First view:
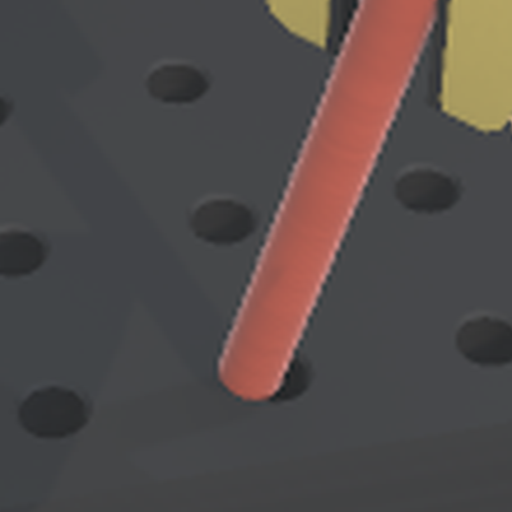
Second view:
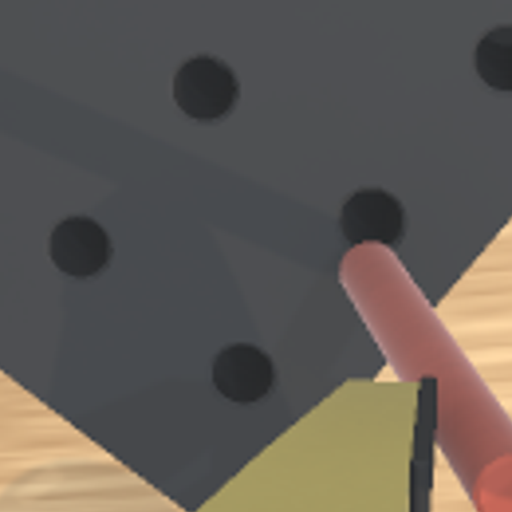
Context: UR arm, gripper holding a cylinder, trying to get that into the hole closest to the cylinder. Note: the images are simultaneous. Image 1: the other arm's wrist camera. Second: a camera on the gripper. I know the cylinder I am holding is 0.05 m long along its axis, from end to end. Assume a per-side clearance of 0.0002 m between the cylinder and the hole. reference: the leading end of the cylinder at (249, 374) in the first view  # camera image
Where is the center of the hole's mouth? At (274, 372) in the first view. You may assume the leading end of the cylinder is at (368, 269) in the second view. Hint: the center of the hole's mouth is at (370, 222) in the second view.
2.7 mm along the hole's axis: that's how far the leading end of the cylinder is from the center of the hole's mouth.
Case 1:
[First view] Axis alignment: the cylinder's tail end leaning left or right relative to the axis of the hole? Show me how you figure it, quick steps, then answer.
Tip at (249, 374)
30 mm back along its center line: (345, 137)
If it were straight, that would be at (261, 85)
The difference has a component of 86.4 px right
At about 14.41 px/mm, that's 86.4 / 14.41 = 6.0 mm
Its tail end leans asin(6.0 / 30) = 12° that way, so its tip points left
Final answer: right

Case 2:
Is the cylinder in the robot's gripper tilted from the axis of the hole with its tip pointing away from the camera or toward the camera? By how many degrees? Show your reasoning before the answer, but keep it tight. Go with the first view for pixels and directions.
Tip at (249, 374)
30 mm back along its center line: (345, 137)
If it were straight, that would be at (261, 85)
The difference has a component of 38.1 px toward the camera
At about 9.68 px/mm, that's 38.1 / 9.68 = 3.9 mm
Its tail end leans asin(3.9 / 30) = 7° that way, so its tip points away from the camera
Final answer: away, 7 degrees

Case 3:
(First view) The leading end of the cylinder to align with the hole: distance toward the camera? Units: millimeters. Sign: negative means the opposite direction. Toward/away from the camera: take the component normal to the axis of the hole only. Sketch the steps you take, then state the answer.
The first view: tip at (249, 374), hole at (274, 372)
The second view: tip at (368, 269), hole at (370, 222)
Let g be the gap along the axis, d the offset away from the first view's camera, and s the offset to the right in the first view
s ≈ -2.0 mm
In the first view it looks -0.2 mm out along the axis: 0.67 g + 0.74 d + 0.01 s = -0.2
In the second view it looks 3.9 mm out along the axis: 0.27 g - 0.64 d - 0.72 s = 3.9
Solving: g = 2.7 mm, d = -2.7 mm
Final answer: -2.7
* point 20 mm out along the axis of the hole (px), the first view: (283, 190)
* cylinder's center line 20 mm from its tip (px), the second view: (416, 344)
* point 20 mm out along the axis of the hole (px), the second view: (354, 293)
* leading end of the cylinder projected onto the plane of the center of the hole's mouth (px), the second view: (370, 260)
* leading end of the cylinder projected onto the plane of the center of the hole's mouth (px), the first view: (248, 397)
